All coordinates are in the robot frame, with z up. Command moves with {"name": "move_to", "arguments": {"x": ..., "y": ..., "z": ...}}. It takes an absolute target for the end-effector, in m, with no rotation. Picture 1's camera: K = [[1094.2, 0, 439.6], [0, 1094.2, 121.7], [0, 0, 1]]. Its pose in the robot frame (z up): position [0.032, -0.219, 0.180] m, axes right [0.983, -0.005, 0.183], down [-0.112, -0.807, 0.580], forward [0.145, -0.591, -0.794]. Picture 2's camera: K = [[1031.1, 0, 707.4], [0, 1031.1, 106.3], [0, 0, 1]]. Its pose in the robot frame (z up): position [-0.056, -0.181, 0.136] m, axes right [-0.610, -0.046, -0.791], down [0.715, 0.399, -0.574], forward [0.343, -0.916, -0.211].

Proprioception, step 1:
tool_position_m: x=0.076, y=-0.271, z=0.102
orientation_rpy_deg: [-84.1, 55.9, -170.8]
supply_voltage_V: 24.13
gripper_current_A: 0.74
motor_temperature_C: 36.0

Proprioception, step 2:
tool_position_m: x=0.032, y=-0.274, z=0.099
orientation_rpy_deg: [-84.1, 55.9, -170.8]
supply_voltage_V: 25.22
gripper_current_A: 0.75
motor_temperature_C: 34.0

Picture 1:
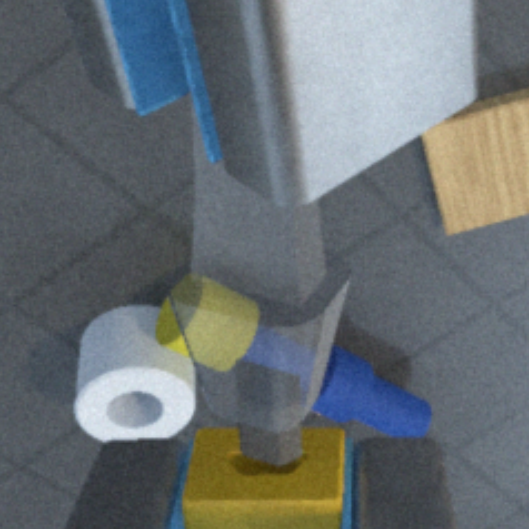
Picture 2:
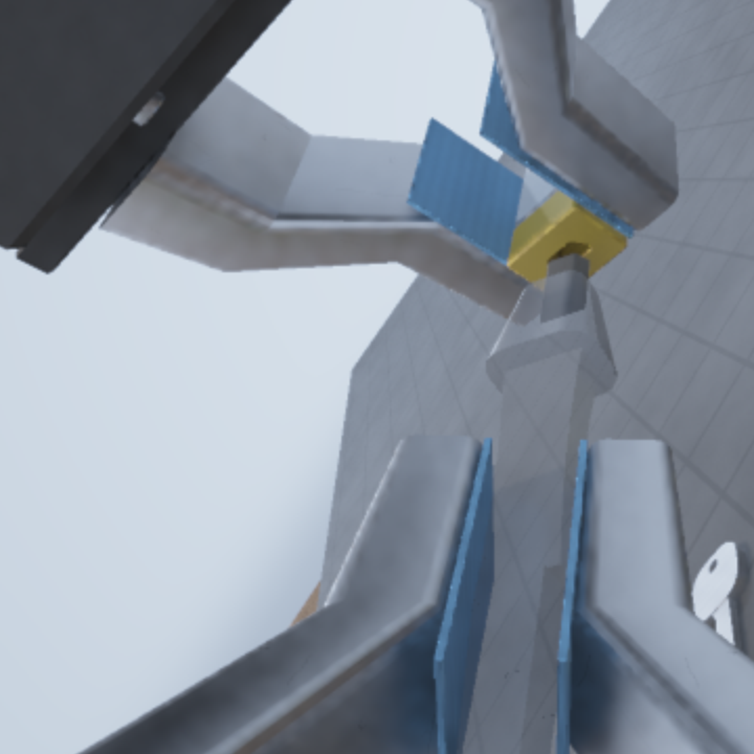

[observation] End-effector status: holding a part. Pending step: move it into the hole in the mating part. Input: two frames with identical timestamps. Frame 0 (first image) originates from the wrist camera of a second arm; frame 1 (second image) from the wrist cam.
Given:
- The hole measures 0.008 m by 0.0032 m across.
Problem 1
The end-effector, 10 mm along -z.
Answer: {"name": "move_to", "arguments": {"x": 0.032, "y": -0.274, "z": 0.089}}
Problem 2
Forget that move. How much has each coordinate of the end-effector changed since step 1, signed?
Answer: x=-0.044, y=-0.003, z=-0.003
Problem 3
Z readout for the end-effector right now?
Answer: 0.099 m
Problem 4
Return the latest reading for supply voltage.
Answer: 25.22 V
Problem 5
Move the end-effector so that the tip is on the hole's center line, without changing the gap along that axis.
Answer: {"name": "move_to", "arguments": {"x": 0.032, "y": -0.274, "z": 0.099}}
